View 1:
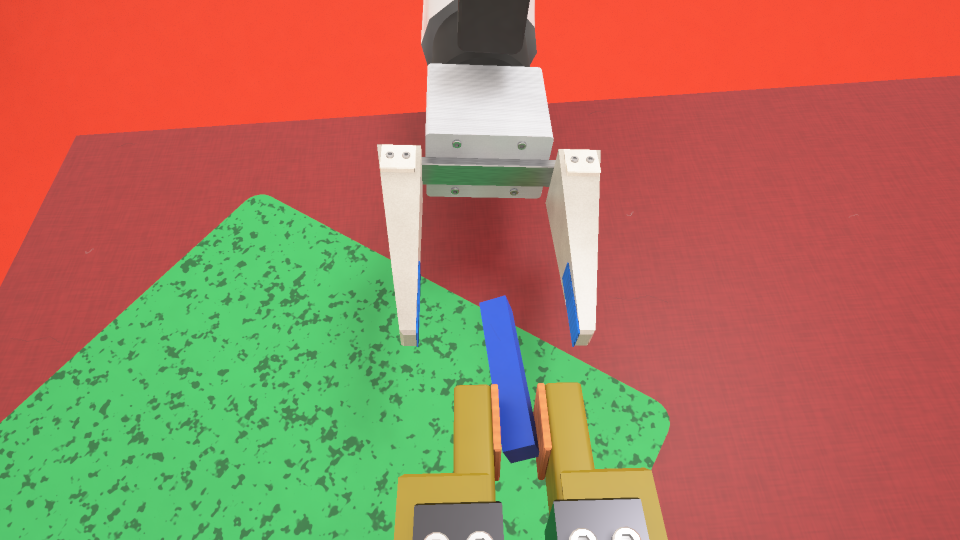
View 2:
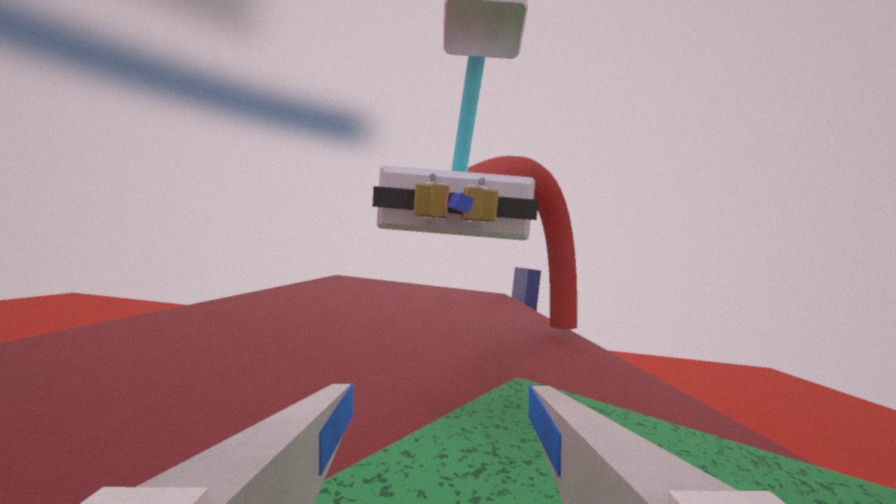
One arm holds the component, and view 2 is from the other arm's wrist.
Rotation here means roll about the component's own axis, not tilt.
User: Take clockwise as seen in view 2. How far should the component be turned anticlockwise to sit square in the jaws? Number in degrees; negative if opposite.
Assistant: +17
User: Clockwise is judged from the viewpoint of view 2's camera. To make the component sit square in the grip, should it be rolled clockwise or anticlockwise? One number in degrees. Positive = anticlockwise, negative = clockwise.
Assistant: +17
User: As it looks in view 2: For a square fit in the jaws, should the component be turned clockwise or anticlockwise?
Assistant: Anticlockwise
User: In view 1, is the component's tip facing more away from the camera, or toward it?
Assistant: Away
